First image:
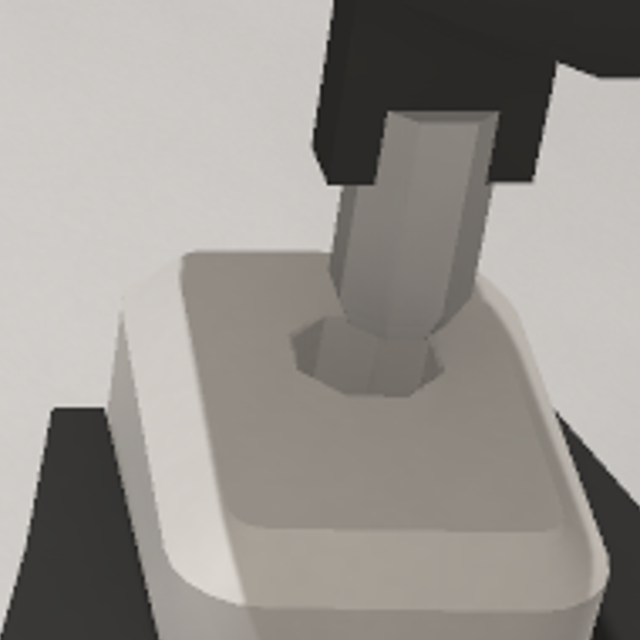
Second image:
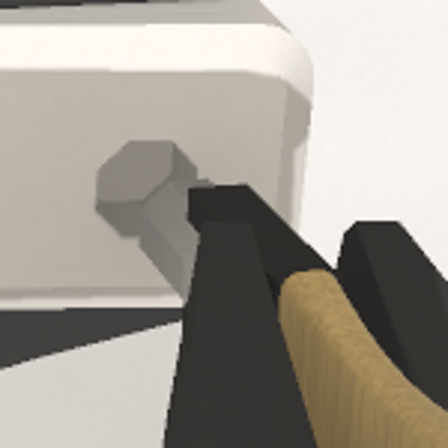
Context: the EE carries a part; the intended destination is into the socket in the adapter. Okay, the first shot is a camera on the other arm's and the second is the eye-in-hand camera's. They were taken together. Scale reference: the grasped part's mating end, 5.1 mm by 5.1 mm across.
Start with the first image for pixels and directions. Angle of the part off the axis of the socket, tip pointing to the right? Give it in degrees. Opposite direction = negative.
1
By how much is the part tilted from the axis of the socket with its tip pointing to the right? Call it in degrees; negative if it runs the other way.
1
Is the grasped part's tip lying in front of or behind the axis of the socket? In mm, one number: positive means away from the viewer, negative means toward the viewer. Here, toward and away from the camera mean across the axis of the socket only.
2.0
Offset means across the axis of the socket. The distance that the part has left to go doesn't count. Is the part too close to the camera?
No.
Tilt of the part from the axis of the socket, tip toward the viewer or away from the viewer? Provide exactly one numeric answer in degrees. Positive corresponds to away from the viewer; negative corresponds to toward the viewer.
-4
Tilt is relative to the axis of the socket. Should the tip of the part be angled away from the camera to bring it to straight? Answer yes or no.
yes
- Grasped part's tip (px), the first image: (393, 314)
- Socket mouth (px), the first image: (365, 353)
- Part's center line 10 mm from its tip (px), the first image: (436, 78)
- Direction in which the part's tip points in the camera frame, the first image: [0.00, 0.80, 0.60]
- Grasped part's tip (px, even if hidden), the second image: (179, 216)
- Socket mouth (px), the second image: (147, 191)
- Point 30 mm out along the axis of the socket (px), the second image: (284, 410)
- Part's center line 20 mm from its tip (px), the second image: (300, 353)
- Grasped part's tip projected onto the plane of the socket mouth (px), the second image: (176, 212)
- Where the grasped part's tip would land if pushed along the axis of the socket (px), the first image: (390, 328)
